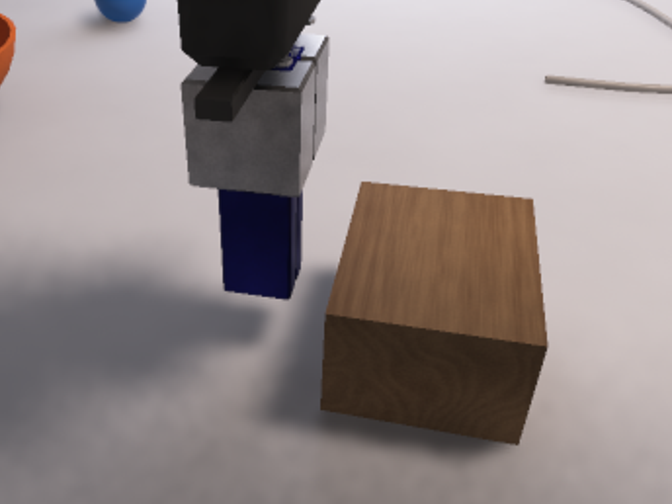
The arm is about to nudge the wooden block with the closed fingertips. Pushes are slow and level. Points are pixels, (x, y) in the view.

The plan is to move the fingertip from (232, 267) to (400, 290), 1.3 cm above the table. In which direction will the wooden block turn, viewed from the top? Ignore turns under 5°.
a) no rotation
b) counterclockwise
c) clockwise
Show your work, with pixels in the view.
In the view, it goes mostly right.
The center of mass is at (431, 299). Projected to the push's height, it's at (429, 315).
The push's line passes above the center of mass.
Pushing right, above the center of mass, turns it clockwise.
Answer: c
